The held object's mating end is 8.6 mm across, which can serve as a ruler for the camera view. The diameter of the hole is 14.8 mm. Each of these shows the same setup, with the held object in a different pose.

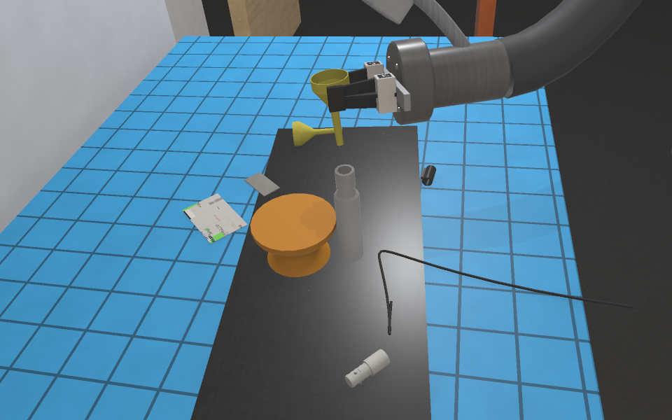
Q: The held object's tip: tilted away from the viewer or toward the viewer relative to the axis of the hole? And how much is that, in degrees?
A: 4.9 degrees toward
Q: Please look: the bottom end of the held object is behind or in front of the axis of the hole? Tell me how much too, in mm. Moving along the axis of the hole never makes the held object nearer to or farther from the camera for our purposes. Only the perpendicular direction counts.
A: 5.1 mm behind
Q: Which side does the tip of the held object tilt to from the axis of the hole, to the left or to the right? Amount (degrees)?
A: 3.9 degrees right

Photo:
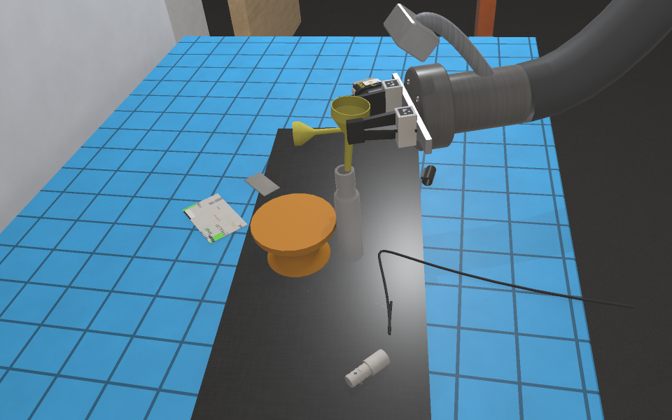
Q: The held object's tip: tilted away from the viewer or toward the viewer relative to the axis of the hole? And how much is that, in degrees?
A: 0.3 degrees toward
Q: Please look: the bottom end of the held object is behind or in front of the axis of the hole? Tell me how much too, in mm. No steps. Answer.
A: 15.4 mm in front
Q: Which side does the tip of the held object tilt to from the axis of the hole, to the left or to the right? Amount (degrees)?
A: 5.9 degrees left

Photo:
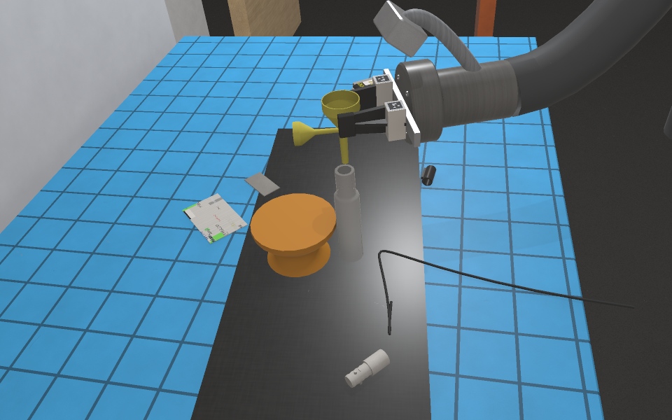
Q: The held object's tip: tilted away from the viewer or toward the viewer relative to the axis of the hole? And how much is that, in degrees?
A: 0.1 degrees toward
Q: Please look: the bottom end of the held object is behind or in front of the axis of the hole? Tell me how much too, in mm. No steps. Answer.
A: 0.2 mm behind
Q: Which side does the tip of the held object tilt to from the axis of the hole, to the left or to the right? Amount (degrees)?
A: 0.1 degrees left

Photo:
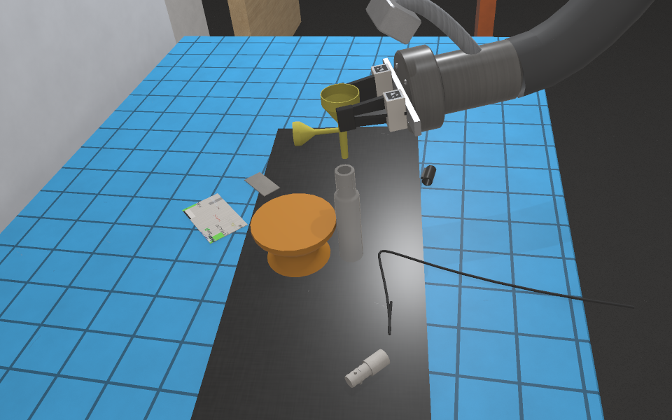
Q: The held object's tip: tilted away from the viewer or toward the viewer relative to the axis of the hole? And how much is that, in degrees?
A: 0.0 degrees
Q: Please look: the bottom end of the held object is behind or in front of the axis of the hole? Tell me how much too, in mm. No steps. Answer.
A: 3.3 mm in front
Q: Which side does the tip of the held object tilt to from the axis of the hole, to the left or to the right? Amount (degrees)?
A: 0.0 degrees

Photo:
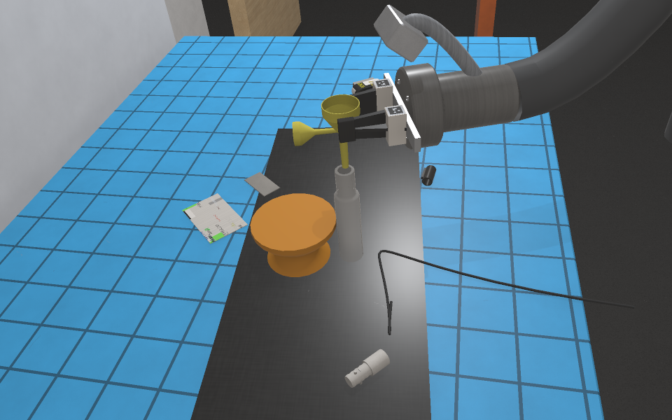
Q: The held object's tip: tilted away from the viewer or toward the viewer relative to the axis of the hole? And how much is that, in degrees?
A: 0.0 degrees
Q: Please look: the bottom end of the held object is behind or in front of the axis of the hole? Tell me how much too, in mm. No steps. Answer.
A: 5.0 mm in front
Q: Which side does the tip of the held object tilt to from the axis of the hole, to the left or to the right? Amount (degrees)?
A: 0.0 degrees

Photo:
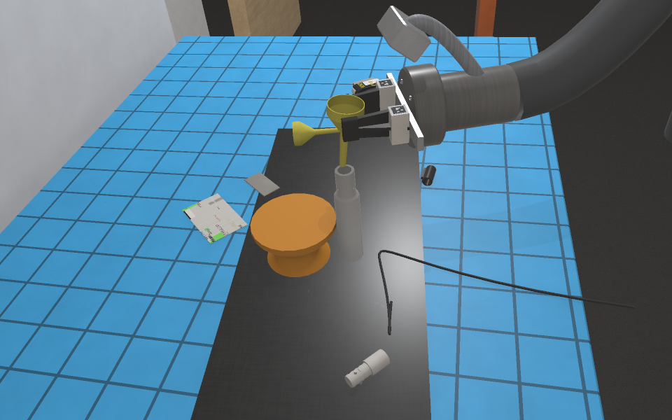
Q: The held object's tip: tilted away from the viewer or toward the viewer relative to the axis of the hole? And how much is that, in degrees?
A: 1.8 degrees away
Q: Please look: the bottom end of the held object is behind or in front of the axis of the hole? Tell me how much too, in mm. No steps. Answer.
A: 3.5 mm behind
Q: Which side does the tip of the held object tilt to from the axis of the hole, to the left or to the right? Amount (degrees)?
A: 6.3 degrees left

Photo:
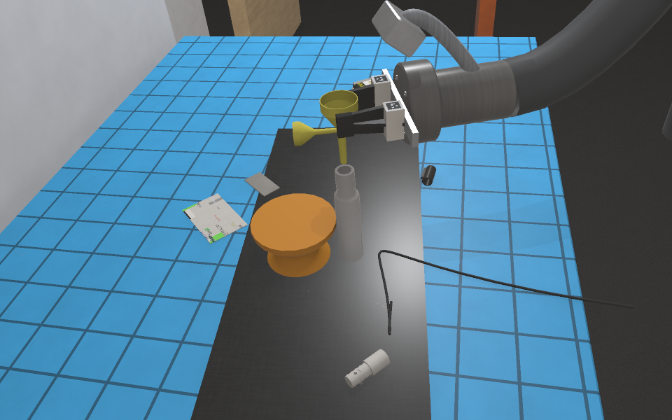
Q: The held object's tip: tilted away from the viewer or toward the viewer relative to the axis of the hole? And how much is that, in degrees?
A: 0.0 degrees
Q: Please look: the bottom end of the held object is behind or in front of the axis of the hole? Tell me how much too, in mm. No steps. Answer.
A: 0.0 mm
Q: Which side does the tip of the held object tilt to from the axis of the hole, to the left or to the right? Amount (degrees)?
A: 0.0 degrees

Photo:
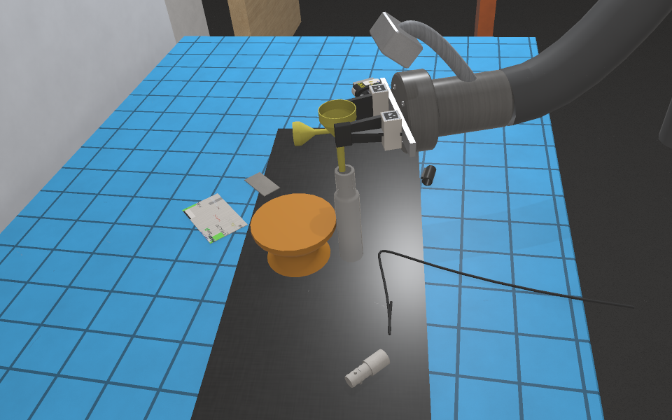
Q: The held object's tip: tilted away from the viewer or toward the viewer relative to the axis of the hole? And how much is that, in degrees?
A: 0.2 degrees toward
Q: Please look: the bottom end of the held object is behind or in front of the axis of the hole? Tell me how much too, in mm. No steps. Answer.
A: 0.6 mm in front
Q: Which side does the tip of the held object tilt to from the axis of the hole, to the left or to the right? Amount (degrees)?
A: 0.0 degrees
